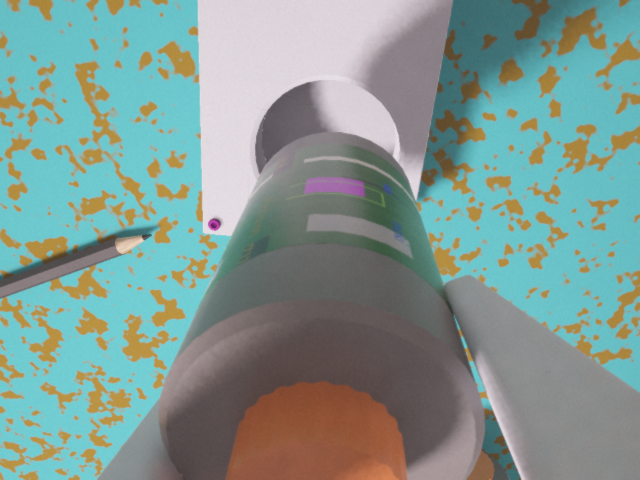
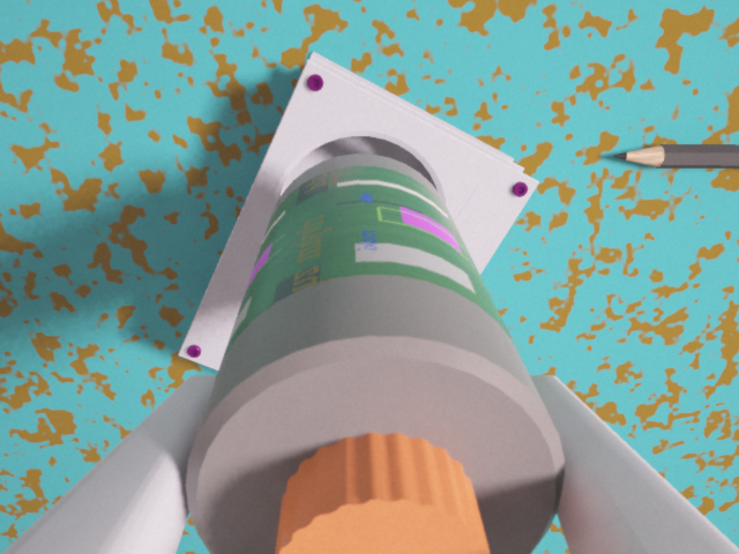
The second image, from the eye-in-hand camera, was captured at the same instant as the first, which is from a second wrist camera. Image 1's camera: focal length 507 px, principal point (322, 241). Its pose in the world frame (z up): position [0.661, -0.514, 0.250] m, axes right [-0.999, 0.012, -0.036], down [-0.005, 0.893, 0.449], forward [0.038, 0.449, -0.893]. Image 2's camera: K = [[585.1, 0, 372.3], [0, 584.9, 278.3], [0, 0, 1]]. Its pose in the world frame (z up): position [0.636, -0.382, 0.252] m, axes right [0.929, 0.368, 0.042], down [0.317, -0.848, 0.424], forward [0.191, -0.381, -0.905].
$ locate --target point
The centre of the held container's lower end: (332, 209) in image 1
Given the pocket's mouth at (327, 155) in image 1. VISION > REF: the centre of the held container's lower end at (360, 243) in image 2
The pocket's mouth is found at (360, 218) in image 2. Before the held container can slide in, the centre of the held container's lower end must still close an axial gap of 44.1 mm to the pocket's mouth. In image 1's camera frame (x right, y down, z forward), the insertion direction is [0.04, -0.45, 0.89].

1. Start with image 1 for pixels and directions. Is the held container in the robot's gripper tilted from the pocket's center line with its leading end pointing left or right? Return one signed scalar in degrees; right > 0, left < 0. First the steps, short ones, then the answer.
Leading end at (332, 209)
50 mm back along its center line: (328, 281)
If it were straight, that would be at (329, 282)
The difference has a component of 0.9 px left
At about 3.72 px/mm, that's 0.9 / 3.72 = 0.2 mm
Its rear end leans asin(0.2 / 50) = 0° that way
Answer: 0
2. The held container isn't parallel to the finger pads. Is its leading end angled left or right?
Right
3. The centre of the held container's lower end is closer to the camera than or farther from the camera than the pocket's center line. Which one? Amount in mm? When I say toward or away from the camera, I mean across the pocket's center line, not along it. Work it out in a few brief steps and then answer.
Image 1: leading end at (332, 209), pocket at (327, 155)
Image 2: leading end at (360, 243), pocket at (360, 218)
Let g be the gap along the axis, d the offset away from image 1's camera, and s the offset to the right in image 1
s ≈ 3.8 mm
In image 1 it looks 18.8 mm out along the axis: 0.29 g + 0.96 d - 0.03 s = 18.8
In image 2 it looks 7.7 mm out along the axis: 0.33 g - 0.83 d - 0.46 s = 7.7
Solving: g = 44.4 mm, d = 6.3 mm
Answer: 6.3 mm farther
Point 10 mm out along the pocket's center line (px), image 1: (326, 162)
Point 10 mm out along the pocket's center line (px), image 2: (360, 227)
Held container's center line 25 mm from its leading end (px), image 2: (363, 278)
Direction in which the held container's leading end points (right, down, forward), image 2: [-0.04, -0.43, 0.90]
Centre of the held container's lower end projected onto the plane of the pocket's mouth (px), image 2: (358, 200)
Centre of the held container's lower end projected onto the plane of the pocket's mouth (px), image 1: (334, 169)
